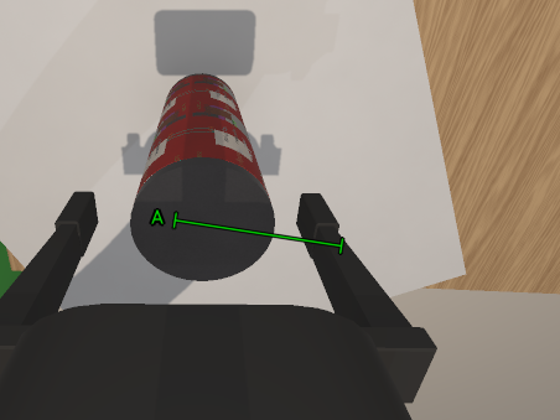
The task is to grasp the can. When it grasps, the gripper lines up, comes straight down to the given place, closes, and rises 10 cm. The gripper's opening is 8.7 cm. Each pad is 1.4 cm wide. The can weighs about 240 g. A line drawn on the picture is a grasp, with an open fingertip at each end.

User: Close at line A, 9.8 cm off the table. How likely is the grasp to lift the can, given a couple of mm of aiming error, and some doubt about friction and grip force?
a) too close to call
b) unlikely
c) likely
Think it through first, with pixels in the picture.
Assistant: Open fingertips: (175, 220) and (341, 245)
Way in: a finger hits the can at (155, 267).
Answer: b
